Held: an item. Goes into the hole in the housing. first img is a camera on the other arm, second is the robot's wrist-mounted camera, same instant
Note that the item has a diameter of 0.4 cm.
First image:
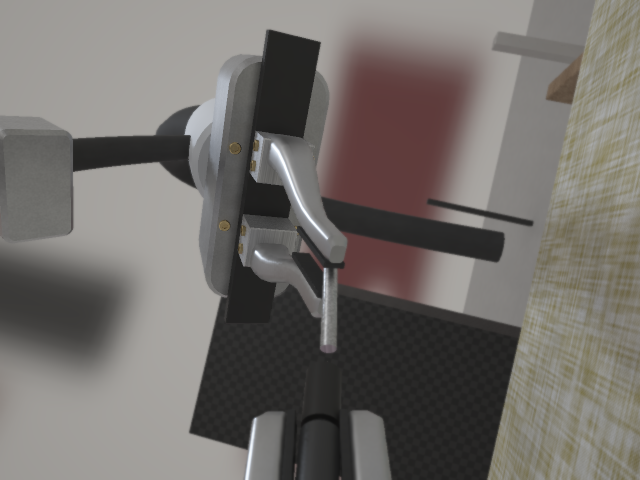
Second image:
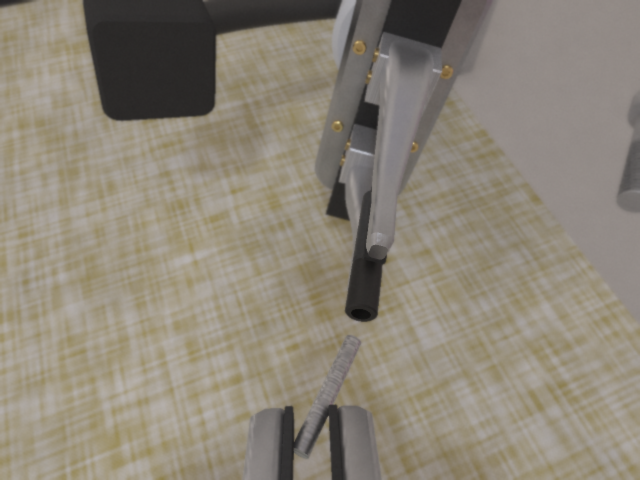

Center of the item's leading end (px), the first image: (328, 348)
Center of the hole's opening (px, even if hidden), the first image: (323, 372)
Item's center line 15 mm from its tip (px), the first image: (329, 298)
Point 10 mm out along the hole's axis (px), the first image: (325, 342)
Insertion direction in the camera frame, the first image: [-0.05, 0.51, -0.86]
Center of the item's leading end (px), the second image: (353, 340)
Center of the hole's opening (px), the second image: (360, 314)
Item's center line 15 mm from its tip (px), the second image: (327, 395)
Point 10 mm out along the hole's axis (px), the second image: (355, 351)
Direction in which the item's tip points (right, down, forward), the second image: [0.42, -0.66, 0.62]
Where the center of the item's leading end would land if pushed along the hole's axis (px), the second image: (357, 314)
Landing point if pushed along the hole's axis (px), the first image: (327, 370)
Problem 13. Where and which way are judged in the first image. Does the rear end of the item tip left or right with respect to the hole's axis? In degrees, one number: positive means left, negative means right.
1
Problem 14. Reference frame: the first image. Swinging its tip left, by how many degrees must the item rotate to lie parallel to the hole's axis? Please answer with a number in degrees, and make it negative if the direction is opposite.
1
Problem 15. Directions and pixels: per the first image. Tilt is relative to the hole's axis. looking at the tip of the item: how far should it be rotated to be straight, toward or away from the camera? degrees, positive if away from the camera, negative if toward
-16°
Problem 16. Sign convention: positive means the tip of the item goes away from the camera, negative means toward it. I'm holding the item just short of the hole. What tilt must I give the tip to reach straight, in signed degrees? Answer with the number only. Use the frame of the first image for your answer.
-16
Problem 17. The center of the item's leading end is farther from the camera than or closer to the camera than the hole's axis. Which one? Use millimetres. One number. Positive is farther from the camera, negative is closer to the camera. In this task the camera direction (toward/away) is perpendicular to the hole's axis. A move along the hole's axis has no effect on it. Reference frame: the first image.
-0.8
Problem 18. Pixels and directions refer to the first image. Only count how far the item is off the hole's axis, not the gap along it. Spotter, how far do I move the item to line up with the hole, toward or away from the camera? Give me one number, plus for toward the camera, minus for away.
-0.8 mm
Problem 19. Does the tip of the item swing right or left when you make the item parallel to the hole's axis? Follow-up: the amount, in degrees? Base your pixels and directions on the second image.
15° left
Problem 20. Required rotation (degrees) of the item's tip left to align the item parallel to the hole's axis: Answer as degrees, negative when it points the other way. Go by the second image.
15
